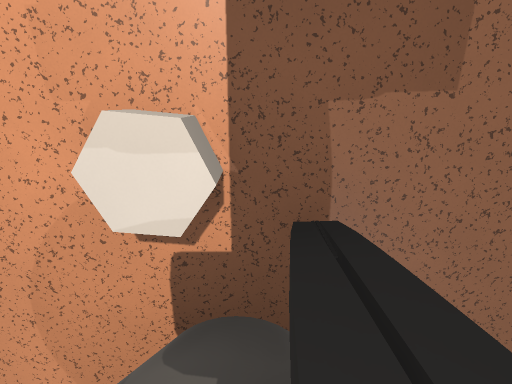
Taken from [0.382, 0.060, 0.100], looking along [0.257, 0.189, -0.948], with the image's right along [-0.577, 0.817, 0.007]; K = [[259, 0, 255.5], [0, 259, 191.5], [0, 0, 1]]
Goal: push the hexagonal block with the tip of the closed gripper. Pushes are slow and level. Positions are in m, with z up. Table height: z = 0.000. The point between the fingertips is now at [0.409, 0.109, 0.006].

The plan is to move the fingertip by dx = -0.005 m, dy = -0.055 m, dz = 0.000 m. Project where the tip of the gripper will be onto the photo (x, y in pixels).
[205, 148]

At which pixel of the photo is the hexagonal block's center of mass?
[155, 171]

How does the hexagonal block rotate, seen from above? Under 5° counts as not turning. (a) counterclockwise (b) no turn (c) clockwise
a

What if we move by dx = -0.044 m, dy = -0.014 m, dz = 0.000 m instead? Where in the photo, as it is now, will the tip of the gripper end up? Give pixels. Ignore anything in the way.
[362, 125]
